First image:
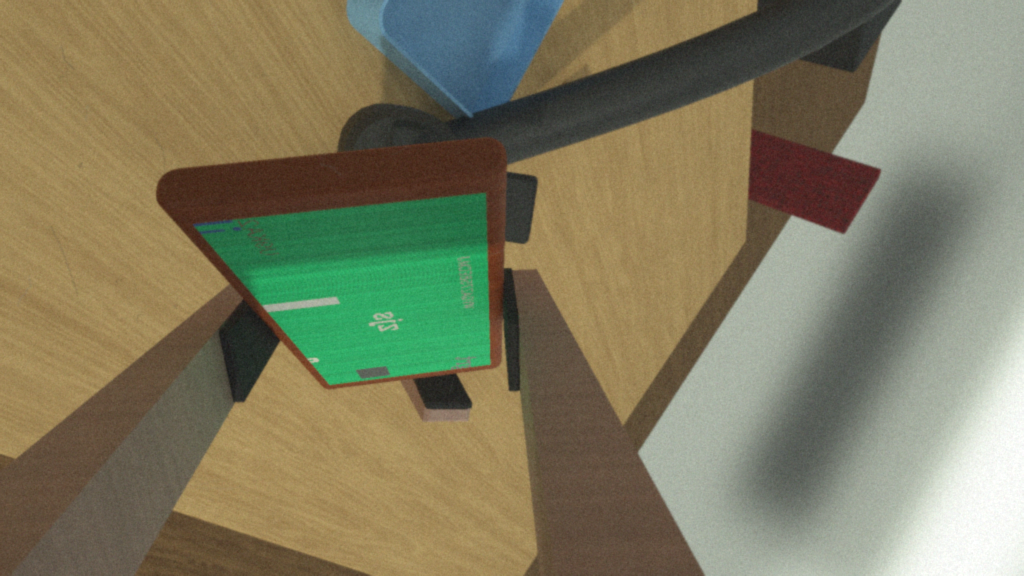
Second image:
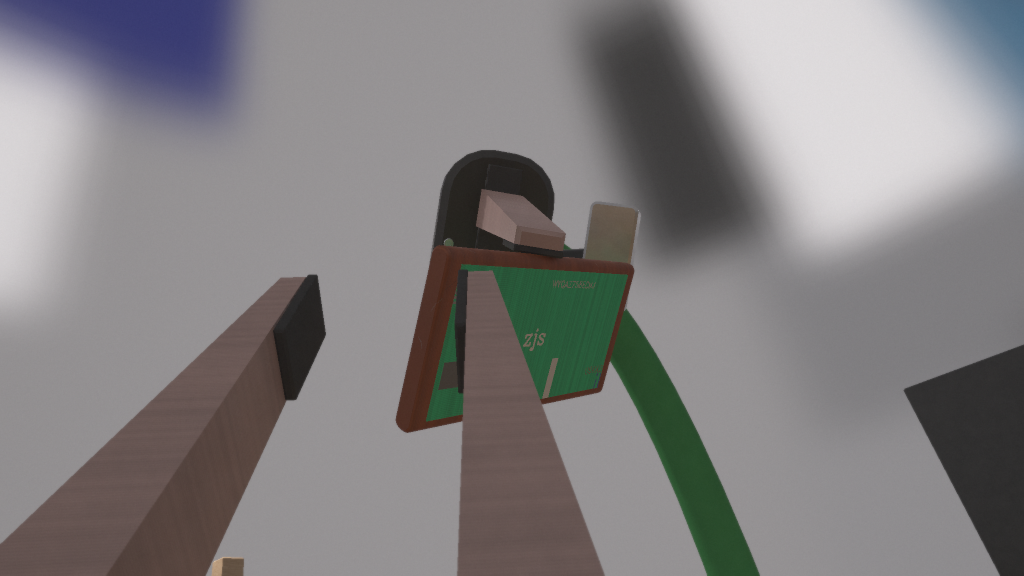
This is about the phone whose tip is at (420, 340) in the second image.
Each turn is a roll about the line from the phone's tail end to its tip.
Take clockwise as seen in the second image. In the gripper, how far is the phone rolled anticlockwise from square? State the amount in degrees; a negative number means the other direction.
-5
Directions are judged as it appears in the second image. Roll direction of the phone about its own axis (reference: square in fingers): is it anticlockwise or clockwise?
clockwise
